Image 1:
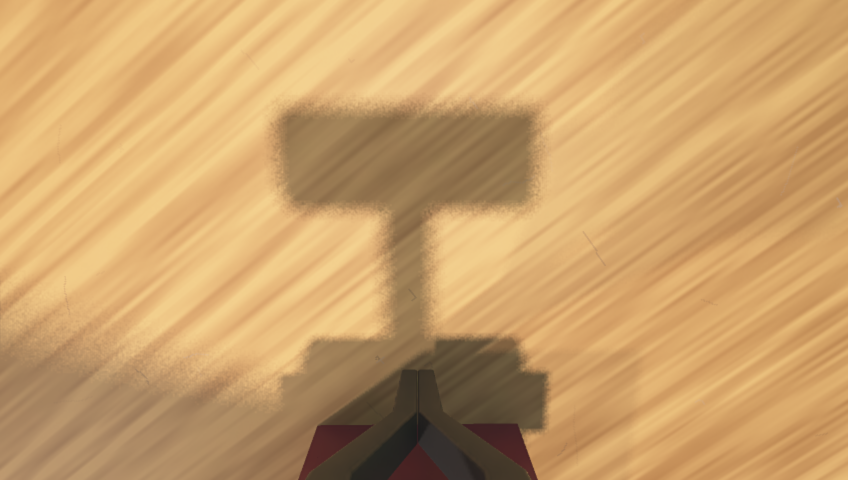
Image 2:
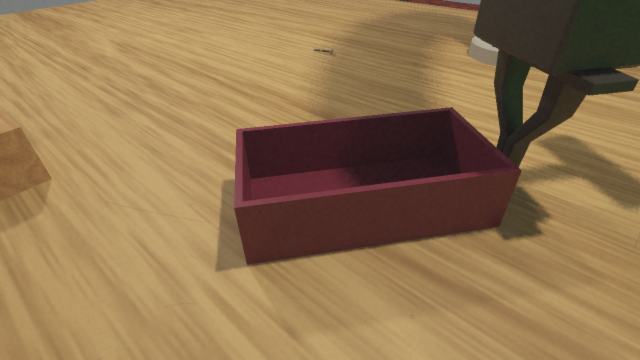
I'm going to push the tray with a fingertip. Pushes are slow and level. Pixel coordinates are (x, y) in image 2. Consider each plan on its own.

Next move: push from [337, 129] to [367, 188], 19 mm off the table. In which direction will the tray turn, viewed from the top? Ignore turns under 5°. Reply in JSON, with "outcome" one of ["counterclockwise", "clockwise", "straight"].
{"outcome": "straight"}

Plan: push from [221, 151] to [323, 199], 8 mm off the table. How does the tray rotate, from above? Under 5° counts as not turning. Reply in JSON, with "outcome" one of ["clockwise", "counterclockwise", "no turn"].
{"outcome": "counterclockwise"}

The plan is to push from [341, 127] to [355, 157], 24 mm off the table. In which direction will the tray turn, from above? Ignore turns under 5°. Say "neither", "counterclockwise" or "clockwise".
neither
